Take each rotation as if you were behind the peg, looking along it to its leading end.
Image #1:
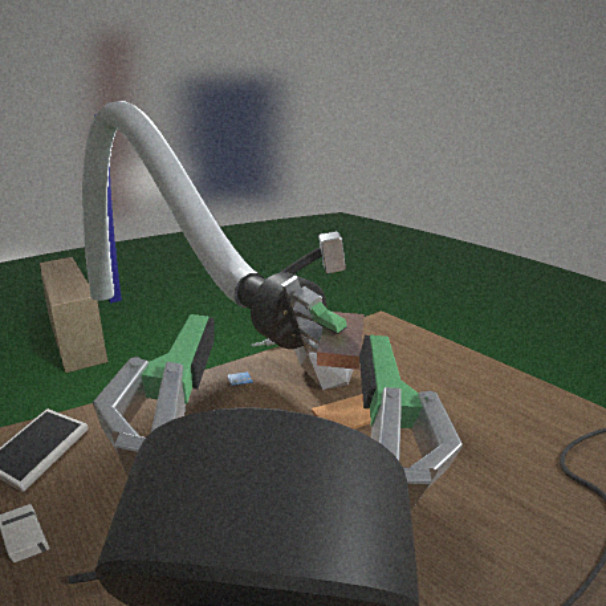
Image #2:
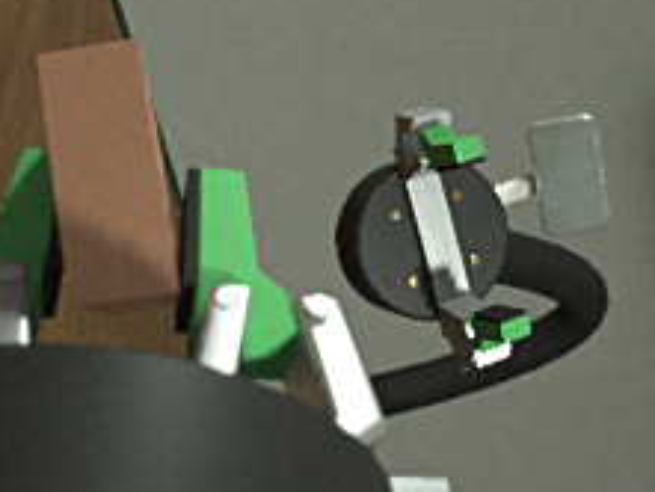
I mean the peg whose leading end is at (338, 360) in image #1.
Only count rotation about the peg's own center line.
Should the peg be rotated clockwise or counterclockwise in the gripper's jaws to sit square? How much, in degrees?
Clockwise, 15°
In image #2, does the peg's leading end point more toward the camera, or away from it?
Away
